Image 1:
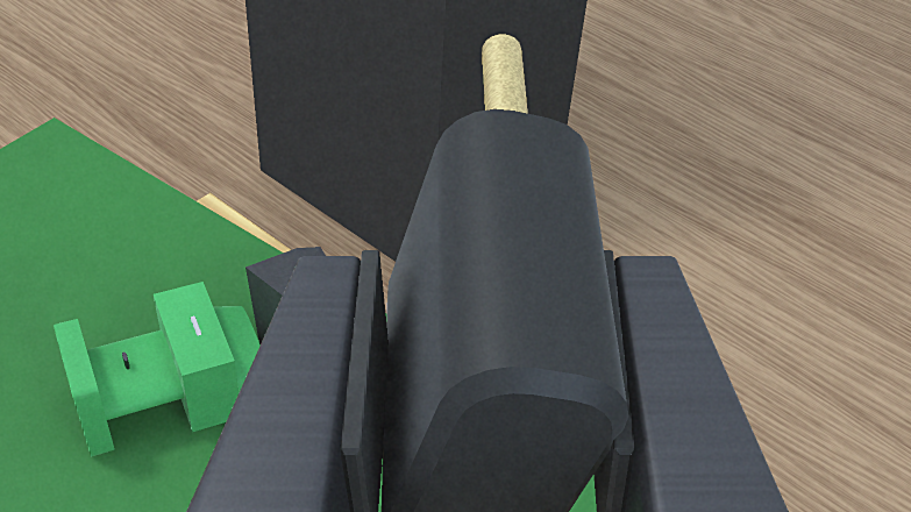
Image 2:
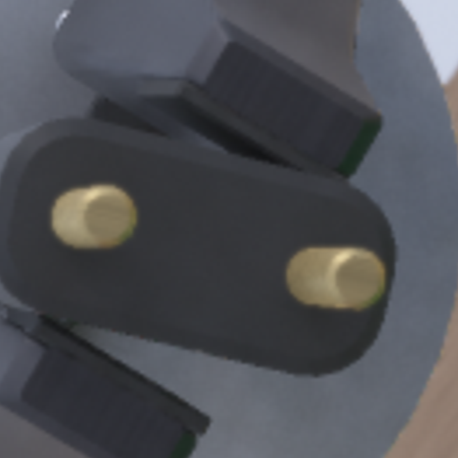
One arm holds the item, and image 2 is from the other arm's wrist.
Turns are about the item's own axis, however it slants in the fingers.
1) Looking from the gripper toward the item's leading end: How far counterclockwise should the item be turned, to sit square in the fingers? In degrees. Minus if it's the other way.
17
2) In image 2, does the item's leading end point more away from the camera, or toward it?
toward
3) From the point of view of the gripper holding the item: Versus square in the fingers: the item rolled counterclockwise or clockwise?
clockwise
